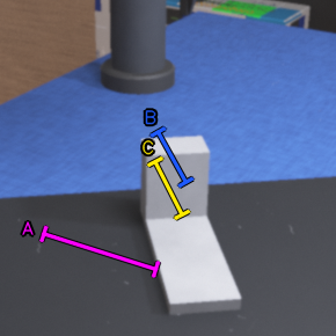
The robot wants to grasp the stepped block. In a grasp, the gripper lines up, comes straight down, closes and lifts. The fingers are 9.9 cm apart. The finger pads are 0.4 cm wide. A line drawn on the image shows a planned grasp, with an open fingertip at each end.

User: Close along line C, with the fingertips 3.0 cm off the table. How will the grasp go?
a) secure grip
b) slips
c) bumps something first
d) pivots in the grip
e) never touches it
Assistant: a
